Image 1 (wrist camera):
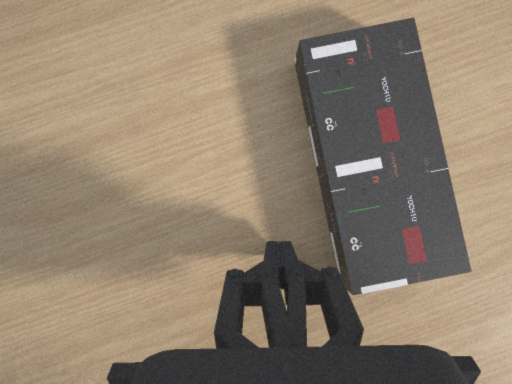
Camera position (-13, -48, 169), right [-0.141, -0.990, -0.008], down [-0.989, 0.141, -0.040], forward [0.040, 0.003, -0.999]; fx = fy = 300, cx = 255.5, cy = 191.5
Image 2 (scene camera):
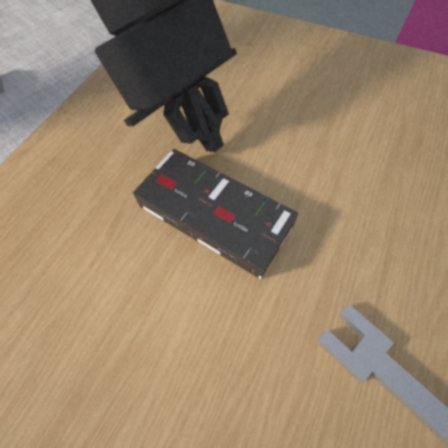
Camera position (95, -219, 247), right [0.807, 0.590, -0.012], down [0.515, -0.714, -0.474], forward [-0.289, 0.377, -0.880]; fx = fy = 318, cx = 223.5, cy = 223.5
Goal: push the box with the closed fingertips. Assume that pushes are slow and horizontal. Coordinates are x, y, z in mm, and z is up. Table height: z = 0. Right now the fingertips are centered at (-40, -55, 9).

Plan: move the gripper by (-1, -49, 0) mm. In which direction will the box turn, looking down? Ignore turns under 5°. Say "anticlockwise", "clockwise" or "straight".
anticlockwise

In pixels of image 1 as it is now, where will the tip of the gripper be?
(369, 241)

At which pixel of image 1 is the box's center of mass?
(375, 157)

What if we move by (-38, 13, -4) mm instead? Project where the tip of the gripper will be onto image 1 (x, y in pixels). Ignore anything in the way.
(264, 325)

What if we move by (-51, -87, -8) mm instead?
(447, 320)
